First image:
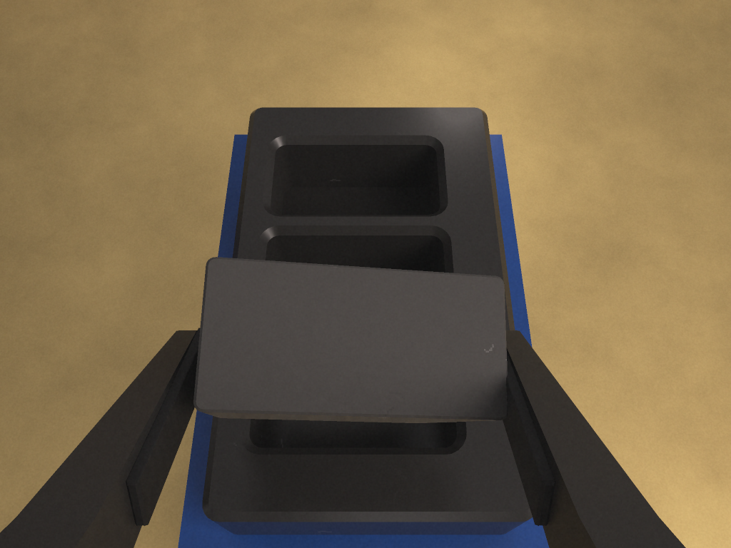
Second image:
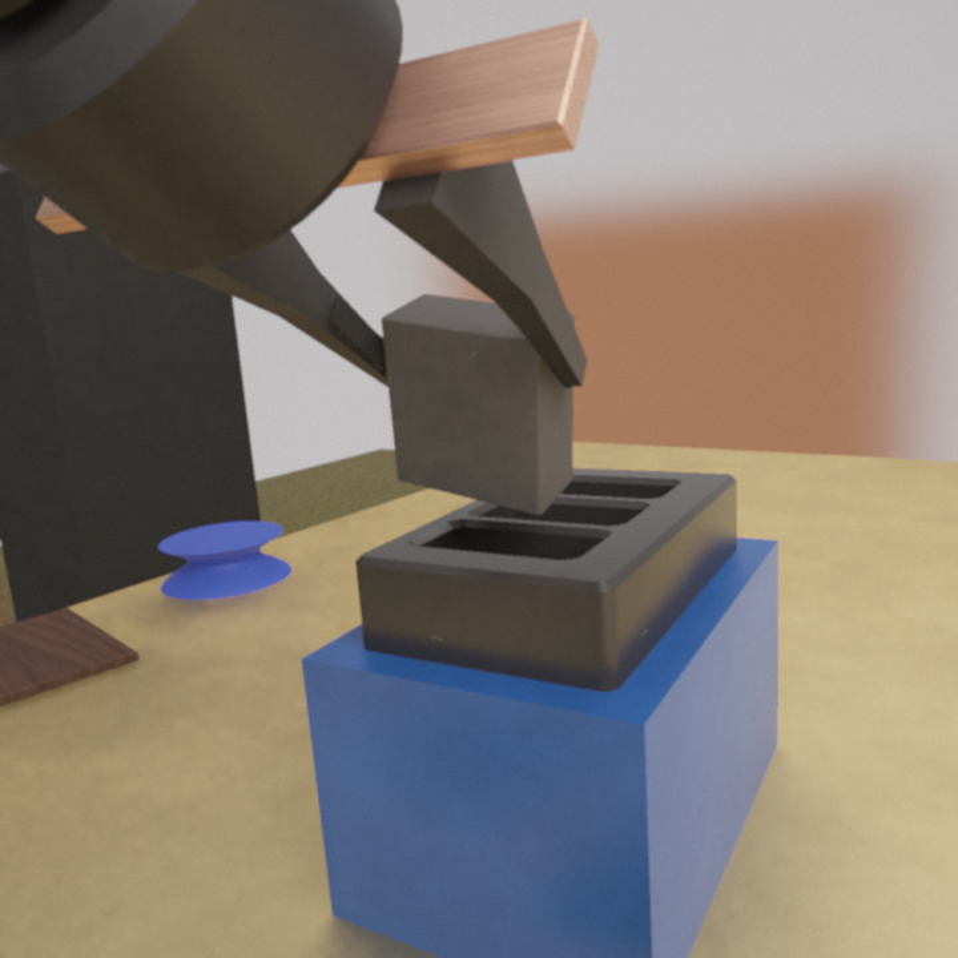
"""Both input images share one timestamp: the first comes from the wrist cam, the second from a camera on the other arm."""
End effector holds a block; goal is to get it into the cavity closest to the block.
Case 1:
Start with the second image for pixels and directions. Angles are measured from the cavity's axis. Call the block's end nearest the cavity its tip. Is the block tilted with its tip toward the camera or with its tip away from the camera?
It's tilted 18° with its tip away from the camera.
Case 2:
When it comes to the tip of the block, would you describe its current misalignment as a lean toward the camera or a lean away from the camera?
Away
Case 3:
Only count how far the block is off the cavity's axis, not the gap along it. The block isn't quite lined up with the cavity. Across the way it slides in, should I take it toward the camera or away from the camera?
toward
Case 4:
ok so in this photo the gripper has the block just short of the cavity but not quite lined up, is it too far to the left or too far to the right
too far to the left
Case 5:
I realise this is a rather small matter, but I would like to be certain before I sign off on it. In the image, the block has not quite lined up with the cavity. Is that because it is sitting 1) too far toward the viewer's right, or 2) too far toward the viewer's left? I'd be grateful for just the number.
2
